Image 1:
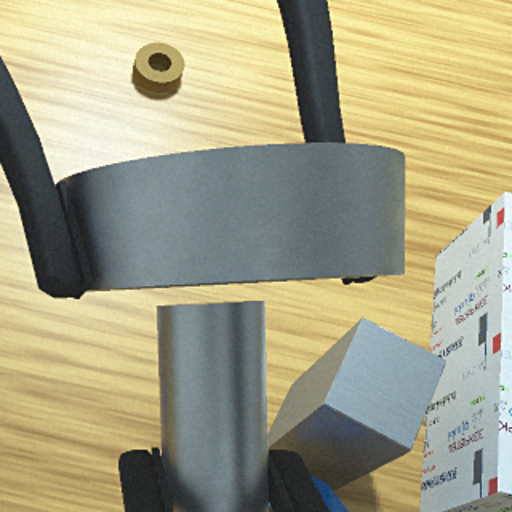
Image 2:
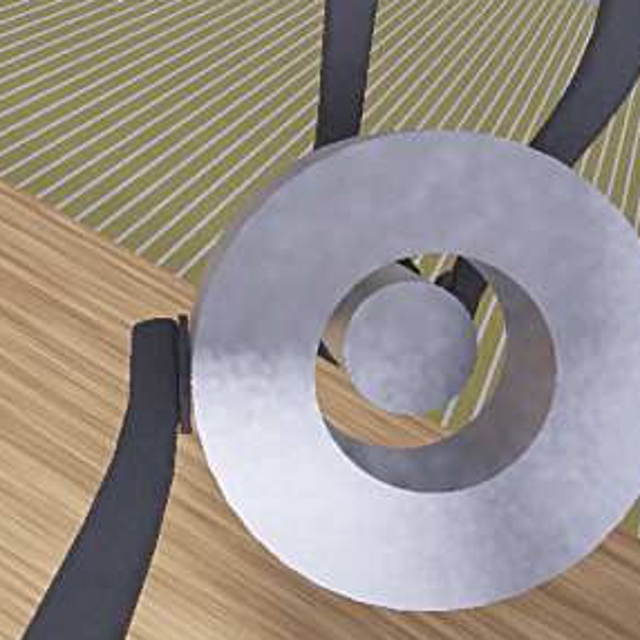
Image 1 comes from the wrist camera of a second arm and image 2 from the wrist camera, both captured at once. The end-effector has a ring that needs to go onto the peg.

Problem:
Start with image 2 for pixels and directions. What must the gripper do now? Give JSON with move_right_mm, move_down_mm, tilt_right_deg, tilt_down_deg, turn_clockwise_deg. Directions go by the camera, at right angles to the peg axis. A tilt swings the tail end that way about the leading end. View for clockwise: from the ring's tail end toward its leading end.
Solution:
{"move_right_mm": 2.3, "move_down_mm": 1.3, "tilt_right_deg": 0, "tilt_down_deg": 0, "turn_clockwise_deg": 0}
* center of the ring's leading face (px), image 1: [223, 284]
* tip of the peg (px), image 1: [209, 303]
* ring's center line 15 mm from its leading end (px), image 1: [221, 203]
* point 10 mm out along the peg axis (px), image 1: [208, 250]
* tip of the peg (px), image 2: [411, 348]
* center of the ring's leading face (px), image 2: [401, 344]
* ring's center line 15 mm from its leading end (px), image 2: [426, 366]
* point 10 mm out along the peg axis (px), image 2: [427, 362]
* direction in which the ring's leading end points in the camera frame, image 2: [-0.02, -0.07, 1.00]
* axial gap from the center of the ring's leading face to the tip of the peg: 3.4 mm
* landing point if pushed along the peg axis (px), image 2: [396, 339]
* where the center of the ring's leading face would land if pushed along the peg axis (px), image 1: [223, 302]
